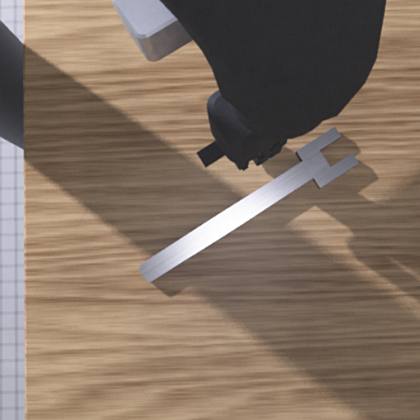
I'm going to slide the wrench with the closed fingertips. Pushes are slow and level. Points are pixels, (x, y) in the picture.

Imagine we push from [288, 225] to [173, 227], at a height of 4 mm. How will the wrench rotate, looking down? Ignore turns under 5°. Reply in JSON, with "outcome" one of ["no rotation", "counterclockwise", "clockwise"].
{"outcome": "clockwise"}
